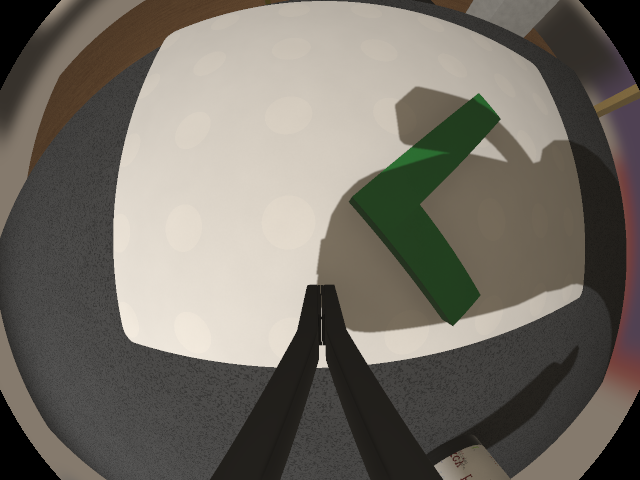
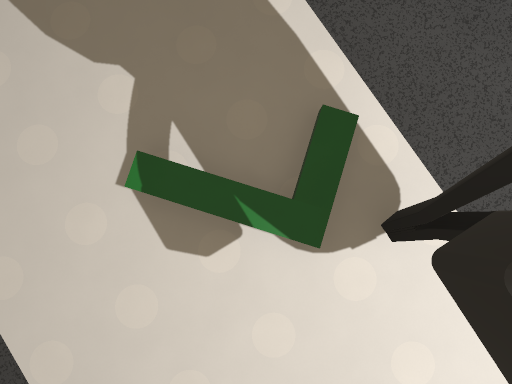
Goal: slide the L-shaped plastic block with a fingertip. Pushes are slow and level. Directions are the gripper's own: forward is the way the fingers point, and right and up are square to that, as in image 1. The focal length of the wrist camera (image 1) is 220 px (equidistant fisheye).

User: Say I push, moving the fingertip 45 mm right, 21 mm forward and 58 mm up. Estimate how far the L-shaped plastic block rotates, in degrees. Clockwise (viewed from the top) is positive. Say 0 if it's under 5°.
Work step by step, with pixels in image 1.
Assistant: The push goes from (321, 300) to (410, 165).
In image 1, it goes mostly up.
The center of mass is at (442, 185).
The push's line passes left of the center of mass.
Pushing up, left of the center of mass, turns it clockwise.
Answer: 22

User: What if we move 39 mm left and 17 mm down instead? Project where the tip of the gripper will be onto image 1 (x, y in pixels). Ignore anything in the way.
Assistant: (244, 326)

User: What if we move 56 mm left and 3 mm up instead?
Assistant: (204, 292)
